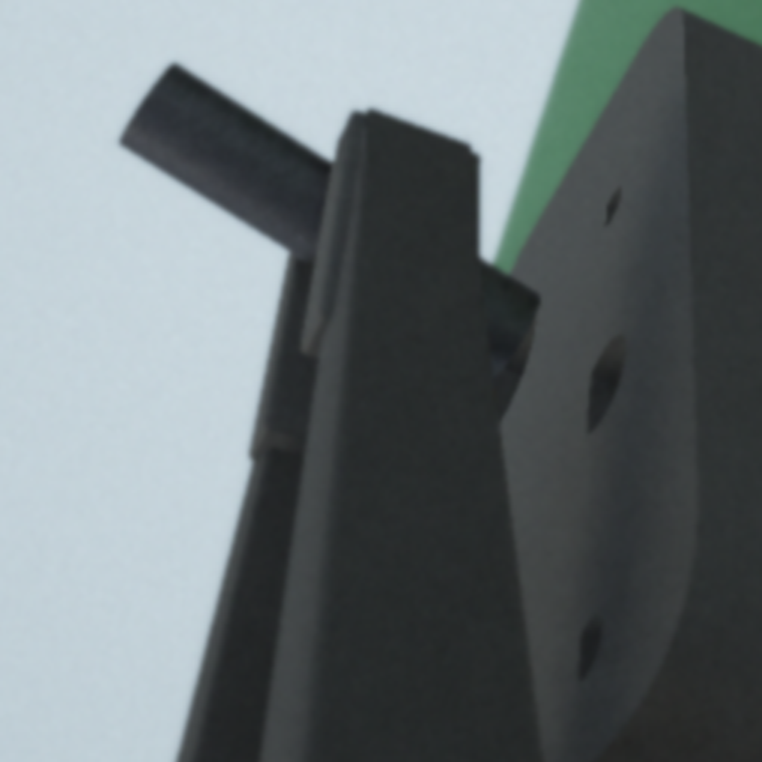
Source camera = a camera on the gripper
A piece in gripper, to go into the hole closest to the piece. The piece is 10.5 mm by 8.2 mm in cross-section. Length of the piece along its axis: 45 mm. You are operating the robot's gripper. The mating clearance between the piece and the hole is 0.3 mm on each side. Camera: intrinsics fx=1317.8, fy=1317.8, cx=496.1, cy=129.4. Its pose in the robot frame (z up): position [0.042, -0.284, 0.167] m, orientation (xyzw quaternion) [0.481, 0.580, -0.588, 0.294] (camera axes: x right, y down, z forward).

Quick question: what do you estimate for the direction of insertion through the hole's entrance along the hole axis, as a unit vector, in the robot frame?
[0.00, 0.00, -1.00]
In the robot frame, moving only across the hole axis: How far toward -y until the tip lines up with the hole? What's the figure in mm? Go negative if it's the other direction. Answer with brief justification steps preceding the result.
Move toward the bottom of the picture ≈ 1.1 mm, along [1.00, -0.08, 0.00]
Move away from the viewer ≈ -2.0 mm, along [-0.08, -1.00, 0.00]
y: 1.1 × -0.08 + -2.0 × -1.0 = 1.9 mm
Answer: -1.9
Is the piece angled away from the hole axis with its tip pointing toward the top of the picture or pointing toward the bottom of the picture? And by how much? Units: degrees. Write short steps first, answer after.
Tip at (513, 335)
30 mm back along its center line: (271, 182)
If it were straight, that would be at (248, 225)
The difference has a component of 48.2 px toward the top of the picture
At about 9.81 px/mm, that's 48.2 / 9.81 = 4.9 mm
Its tail end leans asin(4.9 / 30) = 9° that way, so its tip points toward the bottom of the picture
Answer: down, 9°
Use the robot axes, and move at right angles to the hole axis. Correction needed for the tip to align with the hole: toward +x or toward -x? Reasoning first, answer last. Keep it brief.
Move toward the bottom of the picture ≈ 1.1 mm, along [1.00, -0.08, 0.00]
Move away from the viewer ≈ -2.0 mm, along [-0.08, -1.00, 0.00]
x: 1.1 × 1.0 + -2.0 × -0.08 = 1.3 mm
Answer: +x
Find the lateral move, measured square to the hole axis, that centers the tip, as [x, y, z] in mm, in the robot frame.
[1.3, 1.9, 0.0]
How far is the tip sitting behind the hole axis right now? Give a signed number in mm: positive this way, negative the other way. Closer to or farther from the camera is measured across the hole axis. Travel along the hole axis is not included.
+2.0
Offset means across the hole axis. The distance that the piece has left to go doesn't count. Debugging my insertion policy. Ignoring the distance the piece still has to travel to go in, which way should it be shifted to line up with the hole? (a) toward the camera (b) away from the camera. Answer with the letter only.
a
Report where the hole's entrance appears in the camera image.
(602, 384)
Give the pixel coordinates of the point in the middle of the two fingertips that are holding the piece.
(383, 199)
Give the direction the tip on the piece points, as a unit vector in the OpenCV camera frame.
[0.83, 0.54, 0.11]
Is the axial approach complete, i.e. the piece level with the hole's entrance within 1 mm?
no
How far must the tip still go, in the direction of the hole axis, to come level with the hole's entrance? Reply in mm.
10.3 mm
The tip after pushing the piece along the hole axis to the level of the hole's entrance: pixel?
(601, 372)
